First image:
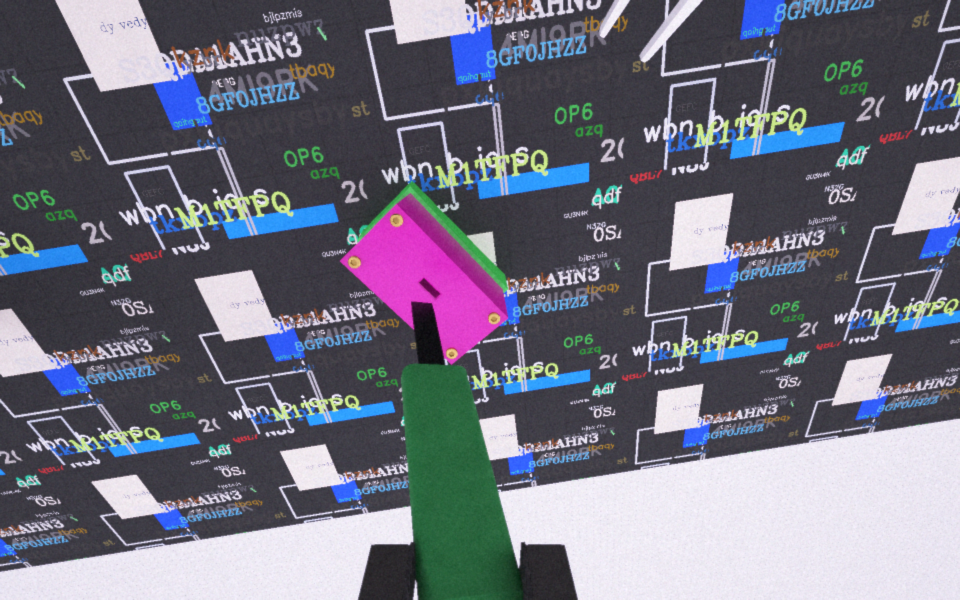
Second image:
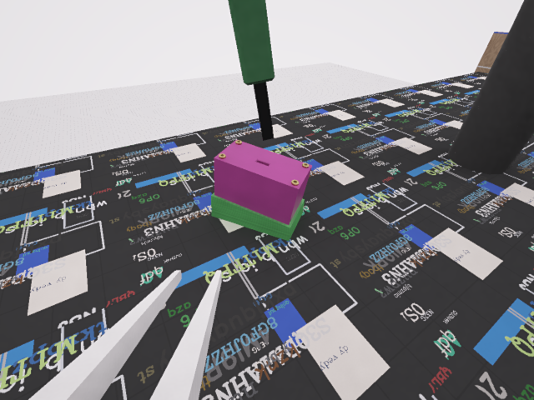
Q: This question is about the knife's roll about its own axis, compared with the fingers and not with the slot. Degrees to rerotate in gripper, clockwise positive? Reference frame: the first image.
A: -14°
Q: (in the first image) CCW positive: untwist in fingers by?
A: +14°
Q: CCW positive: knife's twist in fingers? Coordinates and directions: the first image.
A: -14°
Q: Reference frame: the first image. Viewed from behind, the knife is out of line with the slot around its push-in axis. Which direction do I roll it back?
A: Clockwise
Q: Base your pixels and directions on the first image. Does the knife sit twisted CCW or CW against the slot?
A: It sits twisted 34° CCW.
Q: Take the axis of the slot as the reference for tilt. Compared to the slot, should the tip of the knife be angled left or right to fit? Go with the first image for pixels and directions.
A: Right.
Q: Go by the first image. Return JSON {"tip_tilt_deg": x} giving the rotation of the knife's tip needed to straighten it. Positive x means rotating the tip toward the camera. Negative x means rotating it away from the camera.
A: {"tip_tilt_deg": -9}
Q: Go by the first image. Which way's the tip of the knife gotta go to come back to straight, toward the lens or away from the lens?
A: Away
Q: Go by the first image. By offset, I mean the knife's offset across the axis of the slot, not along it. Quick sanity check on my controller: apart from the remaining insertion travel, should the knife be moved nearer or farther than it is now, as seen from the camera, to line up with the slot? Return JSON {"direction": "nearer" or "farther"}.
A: {"direction": "farther"}
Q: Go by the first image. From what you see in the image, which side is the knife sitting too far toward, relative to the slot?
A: The left
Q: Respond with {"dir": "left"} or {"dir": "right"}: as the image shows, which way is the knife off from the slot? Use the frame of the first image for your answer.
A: {"dir": "left"}
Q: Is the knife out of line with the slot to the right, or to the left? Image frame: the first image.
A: left
